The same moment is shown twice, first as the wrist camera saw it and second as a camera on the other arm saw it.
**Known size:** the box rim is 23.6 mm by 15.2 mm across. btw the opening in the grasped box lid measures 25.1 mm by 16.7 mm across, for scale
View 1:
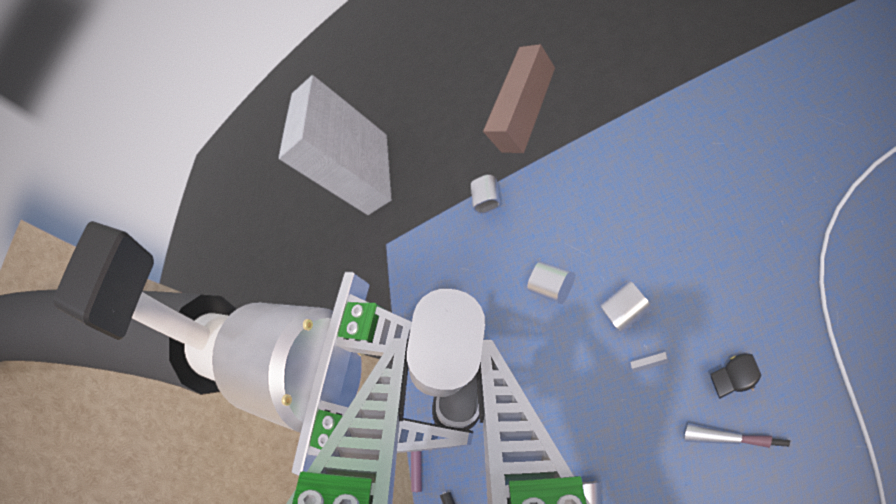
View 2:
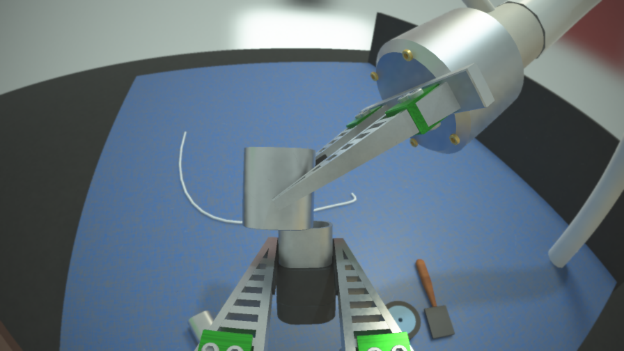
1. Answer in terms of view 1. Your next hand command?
Swing the grasped box lid's back end 3 degrees to the left and 3 degrees toward the top of the picture, pivoting on its leading end. Shift the grasped box lid 0.0066 m to the right and 0.0125 m toward the bottom of the picture. Then push it straight on.
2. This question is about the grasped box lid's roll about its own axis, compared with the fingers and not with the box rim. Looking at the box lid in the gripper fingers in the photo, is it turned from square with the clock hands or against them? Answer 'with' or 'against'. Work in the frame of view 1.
with
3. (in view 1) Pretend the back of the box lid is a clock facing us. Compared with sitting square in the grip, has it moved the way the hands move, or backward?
It has moved the way the hands move, 7°.
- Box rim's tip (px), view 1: [460, 392]
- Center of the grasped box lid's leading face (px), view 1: [440, 355]
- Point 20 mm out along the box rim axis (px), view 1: [463, 383]
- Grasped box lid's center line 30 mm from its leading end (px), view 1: [446, 338]
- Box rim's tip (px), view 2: [305, 224]
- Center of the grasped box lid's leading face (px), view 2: [277, 225]
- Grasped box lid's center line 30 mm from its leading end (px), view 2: [279, 150]
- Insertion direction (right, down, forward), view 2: [0.01, 1.00, 0.06]
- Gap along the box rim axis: 0.0015 m
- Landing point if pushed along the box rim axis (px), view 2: [277, 229]
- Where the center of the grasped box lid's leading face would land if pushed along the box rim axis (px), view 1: [440, 356]
